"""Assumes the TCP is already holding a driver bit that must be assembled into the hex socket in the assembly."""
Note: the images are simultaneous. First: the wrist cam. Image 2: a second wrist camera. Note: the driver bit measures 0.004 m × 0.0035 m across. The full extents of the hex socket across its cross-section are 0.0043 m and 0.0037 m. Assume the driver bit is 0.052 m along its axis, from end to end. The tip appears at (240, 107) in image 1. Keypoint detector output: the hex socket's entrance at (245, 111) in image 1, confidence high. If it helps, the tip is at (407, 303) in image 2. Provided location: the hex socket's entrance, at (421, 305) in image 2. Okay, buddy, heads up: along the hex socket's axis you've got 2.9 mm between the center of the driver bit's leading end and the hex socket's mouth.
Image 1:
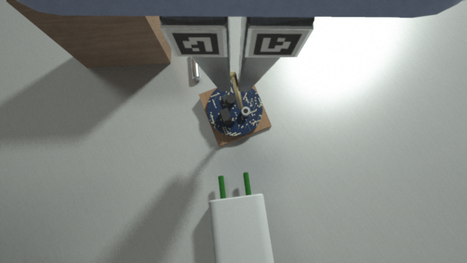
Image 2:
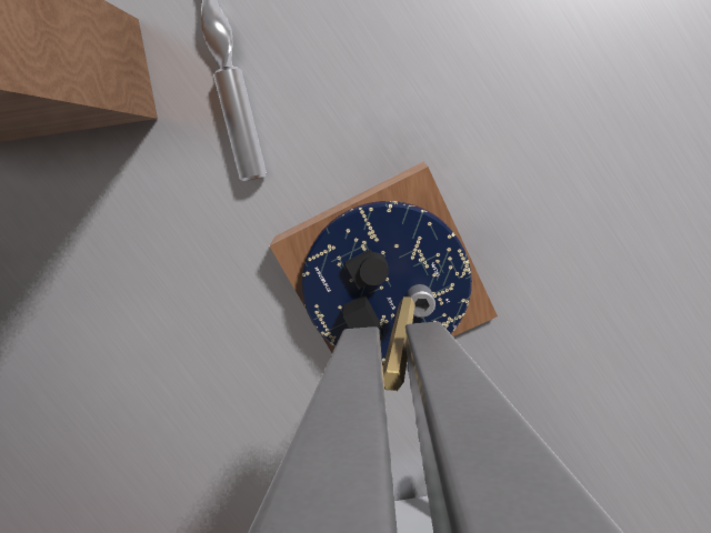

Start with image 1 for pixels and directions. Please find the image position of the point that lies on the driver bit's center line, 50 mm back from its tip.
(233, 75)

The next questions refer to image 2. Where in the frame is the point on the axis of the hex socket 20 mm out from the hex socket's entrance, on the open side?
(431, 338)

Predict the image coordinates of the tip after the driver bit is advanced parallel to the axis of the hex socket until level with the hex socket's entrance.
(406, 299)

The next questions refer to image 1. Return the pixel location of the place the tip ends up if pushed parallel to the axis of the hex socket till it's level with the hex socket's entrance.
(240, 108)

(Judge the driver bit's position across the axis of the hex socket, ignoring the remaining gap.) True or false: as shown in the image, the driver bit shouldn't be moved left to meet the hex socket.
True

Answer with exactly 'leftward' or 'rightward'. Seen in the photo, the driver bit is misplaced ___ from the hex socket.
leftward

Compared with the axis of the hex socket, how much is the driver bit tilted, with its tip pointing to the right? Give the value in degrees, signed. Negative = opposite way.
7

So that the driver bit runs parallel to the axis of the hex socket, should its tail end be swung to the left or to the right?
right

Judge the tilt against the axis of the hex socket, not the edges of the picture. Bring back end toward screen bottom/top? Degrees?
Toward screen bottom, 8°

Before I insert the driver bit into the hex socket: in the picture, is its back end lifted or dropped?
Lifted

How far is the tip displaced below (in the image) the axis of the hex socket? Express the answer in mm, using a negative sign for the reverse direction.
-2.1

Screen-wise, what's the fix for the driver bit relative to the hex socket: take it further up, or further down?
Take it further down on the screen.

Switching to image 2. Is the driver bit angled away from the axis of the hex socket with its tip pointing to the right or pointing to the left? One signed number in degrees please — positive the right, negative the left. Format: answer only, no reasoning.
6

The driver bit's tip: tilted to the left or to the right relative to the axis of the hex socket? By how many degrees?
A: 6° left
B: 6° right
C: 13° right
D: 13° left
B

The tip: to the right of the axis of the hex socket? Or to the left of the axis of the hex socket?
left

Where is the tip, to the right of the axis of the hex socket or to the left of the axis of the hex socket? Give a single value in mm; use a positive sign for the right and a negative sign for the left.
-3.5
